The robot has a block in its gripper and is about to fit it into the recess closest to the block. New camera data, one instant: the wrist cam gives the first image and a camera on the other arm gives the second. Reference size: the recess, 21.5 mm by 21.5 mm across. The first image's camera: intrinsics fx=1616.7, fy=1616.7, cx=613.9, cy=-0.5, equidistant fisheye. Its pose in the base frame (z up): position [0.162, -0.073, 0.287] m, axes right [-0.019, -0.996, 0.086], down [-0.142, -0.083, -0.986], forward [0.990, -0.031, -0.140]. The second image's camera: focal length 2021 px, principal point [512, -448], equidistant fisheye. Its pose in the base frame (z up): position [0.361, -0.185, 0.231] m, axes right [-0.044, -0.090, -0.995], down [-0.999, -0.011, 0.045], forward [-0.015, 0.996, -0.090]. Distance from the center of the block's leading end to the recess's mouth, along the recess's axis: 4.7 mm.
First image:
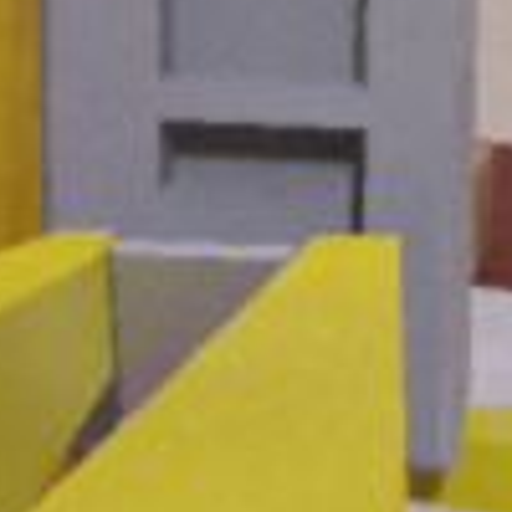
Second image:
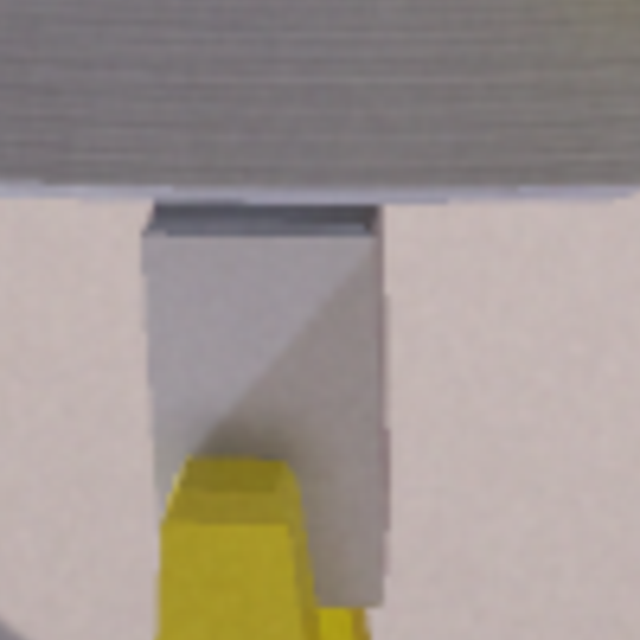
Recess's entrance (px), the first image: [260, 227]
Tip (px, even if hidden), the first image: [270, 246]
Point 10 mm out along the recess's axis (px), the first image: [240, 252]
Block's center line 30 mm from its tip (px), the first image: [204, 338]
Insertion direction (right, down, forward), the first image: [-0.02, -0.10, 0.99]
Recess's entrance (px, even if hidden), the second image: [257, 119]
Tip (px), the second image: [266, 188]
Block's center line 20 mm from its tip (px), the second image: [276, 437]
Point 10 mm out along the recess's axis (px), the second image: [261, 248]
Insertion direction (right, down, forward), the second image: [0.00, -1.00, -0.01]
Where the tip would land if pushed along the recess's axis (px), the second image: [265, 127]
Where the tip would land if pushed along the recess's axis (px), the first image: [279, 235]
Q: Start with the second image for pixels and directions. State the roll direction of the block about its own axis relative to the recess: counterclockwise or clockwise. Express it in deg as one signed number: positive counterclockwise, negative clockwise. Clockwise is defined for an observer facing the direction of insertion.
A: +1
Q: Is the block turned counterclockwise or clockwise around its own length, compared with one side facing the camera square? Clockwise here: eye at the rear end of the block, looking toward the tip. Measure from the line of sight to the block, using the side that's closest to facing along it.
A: Counterclockwise
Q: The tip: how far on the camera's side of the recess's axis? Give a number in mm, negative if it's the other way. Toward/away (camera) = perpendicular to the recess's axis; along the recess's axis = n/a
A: +2
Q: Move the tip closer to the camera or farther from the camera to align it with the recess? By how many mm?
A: Farther, 2 mm
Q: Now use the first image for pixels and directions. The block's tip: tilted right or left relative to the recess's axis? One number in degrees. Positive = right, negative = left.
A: 0
